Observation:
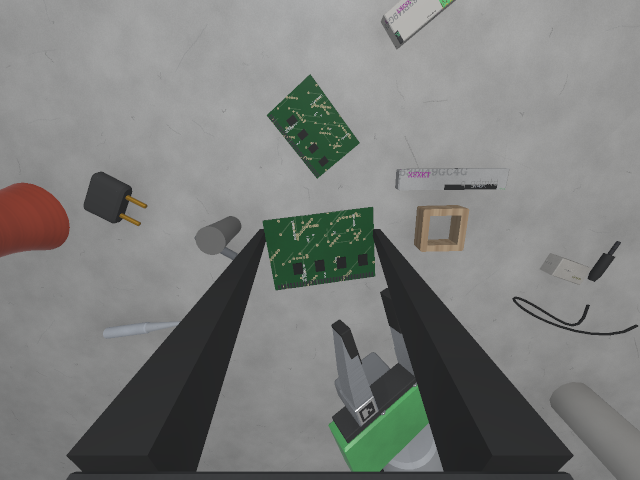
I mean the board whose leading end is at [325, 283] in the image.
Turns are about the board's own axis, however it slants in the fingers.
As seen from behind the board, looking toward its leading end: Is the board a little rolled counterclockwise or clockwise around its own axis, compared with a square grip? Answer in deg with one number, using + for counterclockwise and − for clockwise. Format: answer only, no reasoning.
6
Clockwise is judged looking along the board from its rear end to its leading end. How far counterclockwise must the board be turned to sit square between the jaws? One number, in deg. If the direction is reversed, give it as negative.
-6
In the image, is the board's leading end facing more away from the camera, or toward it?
away
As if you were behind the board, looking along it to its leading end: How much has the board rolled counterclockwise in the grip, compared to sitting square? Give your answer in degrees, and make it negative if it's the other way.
6
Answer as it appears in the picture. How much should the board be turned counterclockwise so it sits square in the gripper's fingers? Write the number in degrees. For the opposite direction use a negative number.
-6
